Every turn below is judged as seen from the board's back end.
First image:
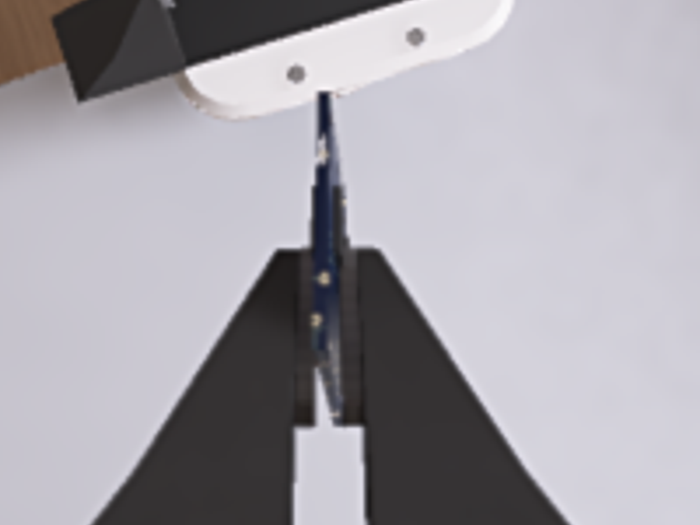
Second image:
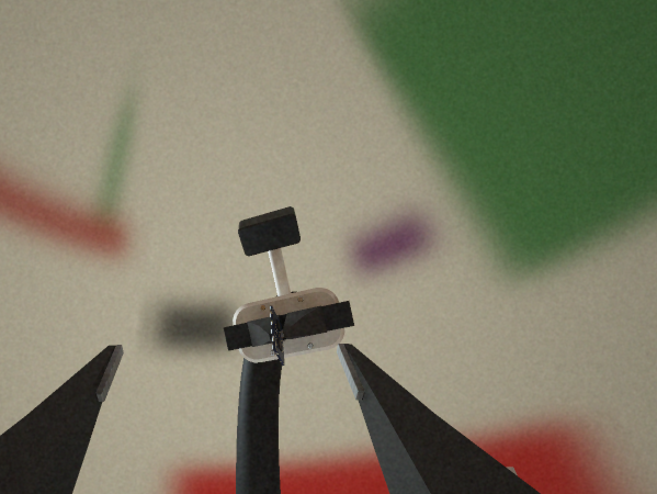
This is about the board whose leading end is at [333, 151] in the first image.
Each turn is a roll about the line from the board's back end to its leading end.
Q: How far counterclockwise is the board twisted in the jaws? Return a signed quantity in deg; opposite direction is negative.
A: 4.3
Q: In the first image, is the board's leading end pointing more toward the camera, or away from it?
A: away
